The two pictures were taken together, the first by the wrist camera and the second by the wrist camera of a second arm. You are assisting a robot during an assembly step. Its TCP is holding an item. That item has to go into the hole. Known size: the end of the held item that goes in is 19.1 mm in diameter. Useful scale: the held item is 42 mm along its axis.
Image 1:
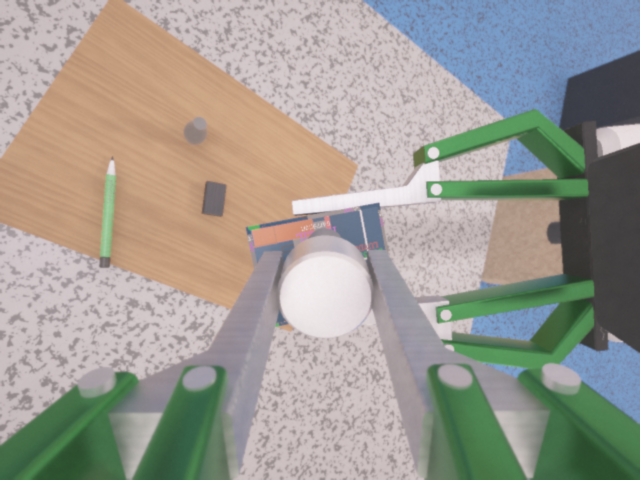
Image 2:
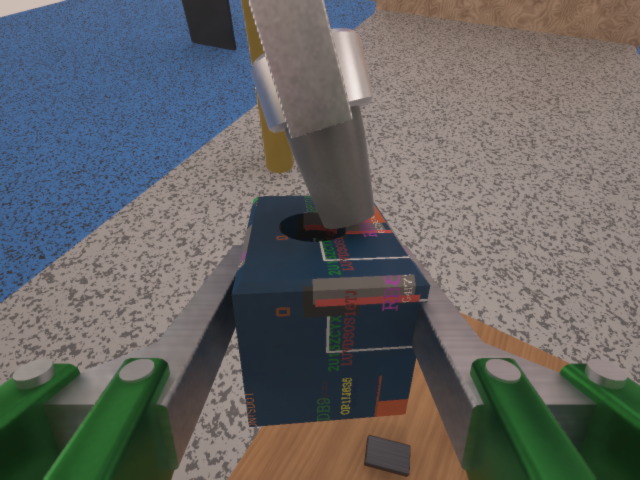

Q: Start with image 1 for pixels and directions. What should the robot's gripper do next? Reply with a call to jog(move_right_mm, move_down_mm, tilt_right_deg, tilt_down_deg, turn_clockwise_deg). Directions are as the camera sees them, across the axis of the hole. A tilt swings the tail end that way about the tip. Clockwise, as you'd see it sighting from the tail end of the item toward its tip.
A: jog(0.1, 9.6, 8, -18, 0)
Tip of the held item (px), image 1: (324, 245)
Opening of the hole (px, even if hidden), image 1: (324, 269)
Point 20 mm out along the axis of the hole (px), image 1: (332, 275)
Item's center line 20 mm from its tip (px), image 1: (325, 266)
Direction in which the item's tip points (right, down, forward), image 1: [0.01, -0.32, 0.95]
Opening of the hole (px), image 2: (314, 225)
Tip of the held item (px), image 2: (349, 218)
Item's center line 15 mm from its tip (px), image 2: (334, 164)
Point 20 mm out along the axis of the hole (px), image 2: (314, 152)
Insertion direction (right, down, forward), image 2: [-0.01, 0.89, 0.45]
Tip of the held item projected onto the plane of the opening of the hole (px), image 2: (348, 227)
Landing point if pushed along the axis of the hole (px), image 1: (323, 245)

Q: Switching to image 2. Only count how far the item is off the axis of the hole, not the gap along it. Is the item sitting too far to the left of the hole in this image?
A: No
